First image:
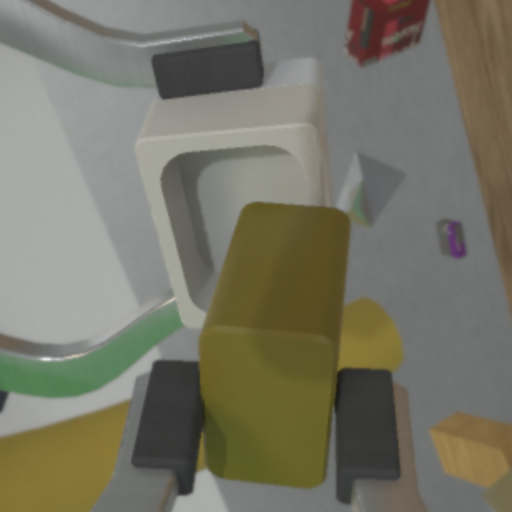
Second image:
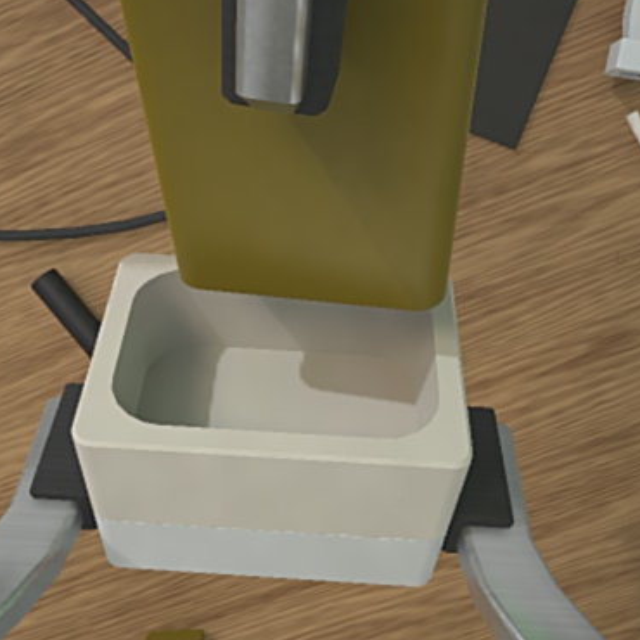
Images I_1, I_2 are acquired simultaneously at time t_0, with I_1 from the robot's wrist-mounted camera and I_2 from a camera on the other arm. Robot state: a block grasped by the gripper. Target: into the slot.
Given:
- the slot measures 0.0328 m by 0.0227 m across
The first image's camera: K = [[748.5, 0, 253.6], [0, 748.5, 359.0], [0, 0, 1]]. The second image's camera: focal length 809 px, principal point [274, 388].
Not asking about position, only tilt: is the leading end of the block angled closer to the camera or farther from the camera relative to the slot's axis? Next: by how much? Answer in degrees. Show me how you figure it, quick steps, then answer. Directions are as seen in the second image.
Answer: Leading end at [318, 246]
10 mm back along its center line: [316, 166]
If it were straight, that would be at [324, 164]
The difference has a component of 3.0 px closer to the camera
At about 6.04 px/mm, that's 3.0 / 6.04 = 0.5 mm
Its rear end leans asin(0.5 / 10) = 3° that way, so its leading end points farther from the camera
Final answer: 3° farther

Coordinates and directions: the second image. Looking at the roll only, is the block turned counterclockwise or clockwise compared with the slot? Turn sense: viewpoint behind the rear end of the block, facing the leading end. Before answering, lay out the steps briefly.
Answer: Across its leading end, its midline runs from [199, 235] to [444, 257]
Matched to the slot, that would run from [196, 247] to [444, 245]
So it's rolled about 8° clockwise
Final answer: Clockwise

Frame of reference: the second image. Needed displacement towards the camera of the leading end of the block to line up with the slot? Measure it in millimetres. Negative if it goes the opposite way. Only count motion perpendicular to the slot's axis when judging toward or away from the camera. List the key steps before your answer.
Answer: The second image: leading end at [318, 246], slot at [278, 346]
The first image: leading end at [292, 279], slot at [242, 239]
Let g be the gap along the axis, d the offset away from the second image's camera, and s the offset to the right in the second image
s ≈ 3.7 mm
In the second image it looks 10.6 mm out along the axis: 0.69 g + 0.72 d - 0.02 s = 10.6
In the first image it looks 8.9 mm across the axis (right is positive): 0.96 d + 0.29 s = 8.9
Solving: g = 7.0 mm, d = 8.2 mm
Final answer: 8.2
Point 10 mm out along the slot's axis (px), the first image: [236, 276]
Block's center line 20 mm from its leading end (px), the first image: [277, 358]
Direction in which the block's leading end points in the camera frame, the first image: [0.15, -0.63, 0.76]
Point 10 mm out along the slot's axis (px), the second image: [280, 273]
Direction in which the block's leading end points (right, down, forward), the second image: [0.07, 0.62, 0.78]
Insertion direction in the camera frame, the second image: [-0.02, 0.65, 0.76]
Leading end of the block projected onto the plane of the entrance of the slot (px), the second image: [315, 294]
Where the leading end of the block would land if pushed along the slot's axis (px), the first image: [294, 253]

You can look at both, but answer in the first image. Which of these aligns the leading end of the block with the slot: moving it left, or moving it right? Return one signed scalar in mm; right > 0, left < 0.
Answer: -8.8

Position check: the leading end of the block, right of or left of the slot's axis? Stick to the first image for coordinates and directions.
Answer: Right
